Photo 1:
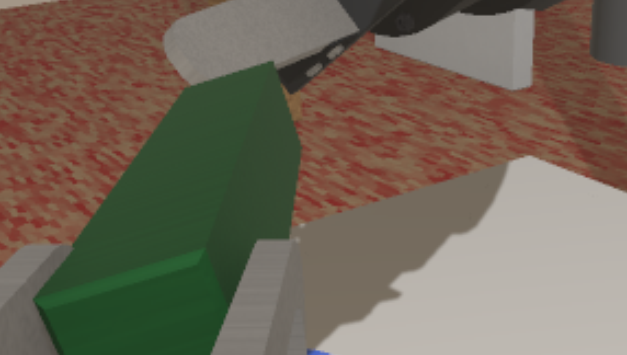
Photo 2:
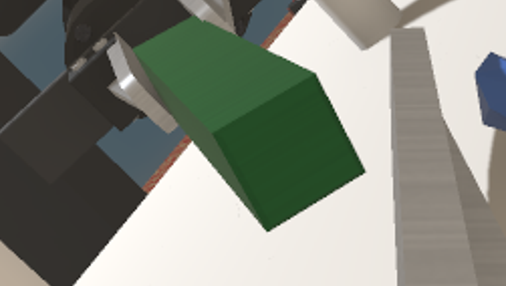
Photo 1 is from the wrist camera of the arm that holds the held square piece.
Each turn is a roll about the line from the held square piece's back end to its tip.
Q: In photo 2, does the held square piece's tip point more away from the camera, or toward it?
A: Toward
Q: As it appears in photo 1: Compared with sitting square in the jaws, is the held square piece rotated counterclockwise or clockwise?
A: Counterclockwise
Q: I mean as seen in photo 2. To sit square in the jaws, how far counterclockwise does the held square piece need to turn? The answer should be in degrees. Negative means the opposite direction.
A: +15
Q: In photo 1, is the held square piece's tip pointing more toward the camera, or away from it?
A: Away
